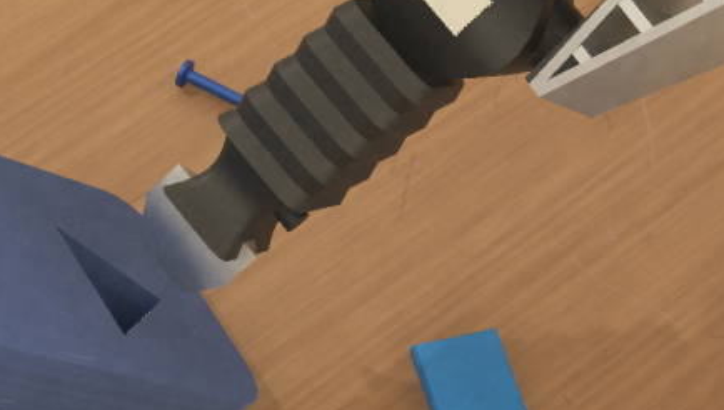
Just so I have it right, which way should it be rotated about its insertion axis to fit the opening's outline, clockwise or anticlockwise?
Clockwise
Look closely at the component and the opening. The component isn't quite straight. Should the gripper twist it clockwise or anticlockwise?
clockwise
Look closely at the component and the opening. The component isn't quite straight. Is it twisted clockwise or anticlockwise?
anticlockwise
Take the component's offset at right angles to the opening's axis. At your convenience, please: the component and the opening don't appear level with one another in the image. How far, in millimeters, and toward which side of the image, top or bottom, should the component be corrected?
Toward the top, 3.7 mm
